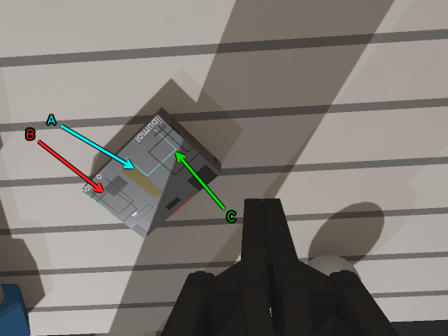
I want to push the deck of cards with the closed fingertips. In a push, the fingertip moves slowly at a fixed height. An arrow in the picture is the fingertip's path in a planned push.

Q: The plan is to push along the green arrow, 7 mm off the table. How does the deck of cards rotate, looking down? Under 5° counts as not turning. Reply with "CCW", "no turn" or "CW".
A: CCW
